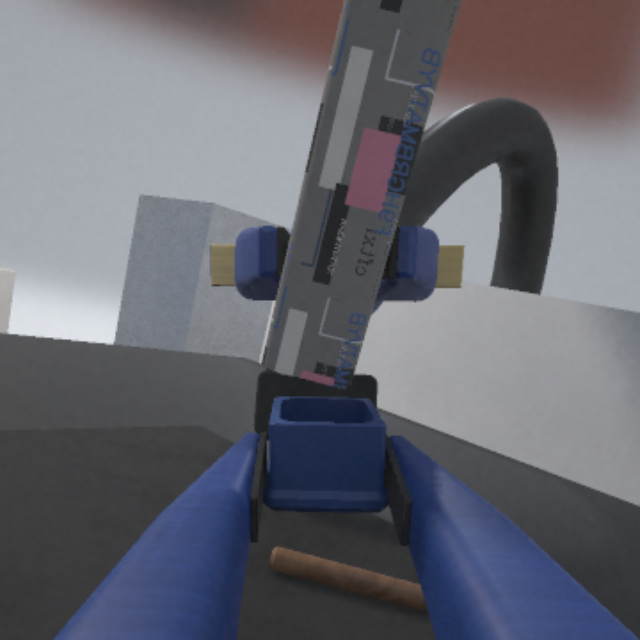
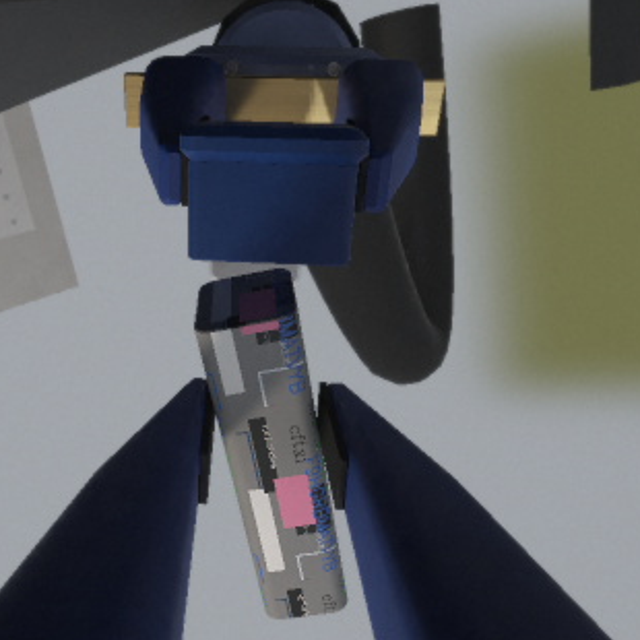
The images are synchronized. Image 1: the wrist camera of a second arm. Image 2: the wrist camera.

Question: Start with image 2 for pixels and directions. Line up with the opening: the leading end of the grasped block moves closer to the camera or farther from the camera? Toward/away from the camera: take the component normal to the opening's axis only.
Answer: Closer

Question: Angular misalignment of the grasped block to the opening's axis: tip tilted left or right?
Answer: Left

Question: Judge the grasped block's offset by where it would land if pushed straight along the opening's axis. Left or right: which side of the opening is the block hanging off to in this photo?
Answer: left

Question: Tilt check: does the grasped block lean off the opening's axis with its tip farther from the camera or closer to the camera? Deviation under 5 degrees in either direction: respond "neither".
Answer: Closer

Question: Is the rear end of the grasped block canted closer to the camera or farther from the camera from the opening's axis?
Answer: Farther
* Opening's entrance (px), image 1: (324, 409)
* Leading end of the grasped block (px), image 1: (308, 364)
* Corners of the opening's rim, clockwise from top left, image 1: (282, 397), (363, 399), (377, 423), (278, 421)
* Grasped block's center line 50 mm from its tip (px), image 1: (358, 168)
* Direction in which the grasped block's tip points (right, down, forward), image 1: [-0.22, 0.91, 0.34]
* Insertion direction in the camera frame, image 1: [-0.01, 0.98, 0.21]
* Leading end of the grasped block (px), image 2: (244, 297)
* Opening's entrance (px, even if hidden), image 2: (269, 244)
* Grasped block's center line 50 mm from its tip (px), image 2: (280, 468)
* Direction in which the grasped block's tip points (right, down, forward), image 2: [-0.21, -0.86, -0.47]
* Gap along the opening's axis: 14.1 mm
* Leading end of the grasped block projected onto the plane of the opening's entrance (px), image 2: (246, 236)
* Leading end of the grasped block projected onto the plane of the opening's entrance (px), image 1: (307, 415)

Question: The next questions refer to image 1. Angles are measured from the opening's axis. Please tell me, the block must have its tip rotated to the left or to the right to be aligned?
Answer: To the right.
